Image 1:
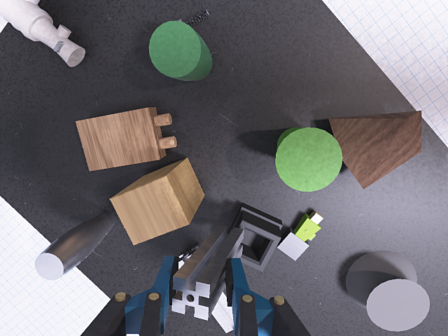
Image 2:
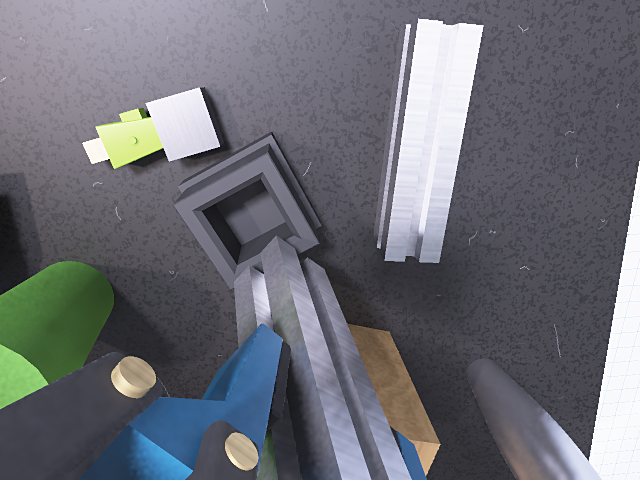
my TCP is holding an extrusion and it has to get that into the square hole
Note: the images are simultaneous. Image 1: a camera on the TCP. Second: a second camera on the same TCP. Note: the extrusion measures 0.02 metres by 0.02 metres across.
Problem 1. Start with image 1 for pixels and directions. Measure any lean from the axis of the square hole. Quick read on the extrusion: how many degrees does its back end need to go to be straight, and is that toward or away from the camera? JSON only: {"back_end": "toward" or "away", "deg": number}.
{"back_end": "away", "deg": 2}

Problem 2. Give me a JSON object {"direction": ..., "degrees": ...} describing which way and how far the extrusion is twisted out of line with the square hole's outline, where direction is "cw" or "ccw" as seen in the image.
{"direction": "ccw", "degrees": 21}

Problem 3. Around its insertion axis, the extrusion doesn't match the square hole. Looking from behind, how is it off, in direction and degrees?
Counter-clockwise by 21°

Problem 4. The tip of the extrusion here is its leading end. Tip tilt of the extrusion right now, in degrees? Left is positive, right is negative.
-11°

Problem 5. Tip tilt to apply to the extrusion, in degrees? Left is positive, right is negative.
+11°

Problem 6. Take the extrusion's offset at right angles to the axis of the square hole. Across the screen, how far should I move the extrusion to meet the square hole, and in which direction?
17.3 mm to the right

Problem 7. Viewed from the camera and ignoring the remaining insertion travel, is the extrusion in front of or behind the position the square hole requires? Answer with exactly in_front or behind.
in_front

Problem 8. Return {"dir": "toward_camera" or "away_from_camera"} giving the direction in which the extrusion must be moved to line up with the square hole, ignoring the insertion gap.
{"dir": "away_from_camera"}

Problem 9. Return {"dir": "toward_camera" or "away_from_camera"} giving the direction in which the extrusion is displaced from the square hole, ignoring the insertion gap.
{"dir": "toward_camera"}
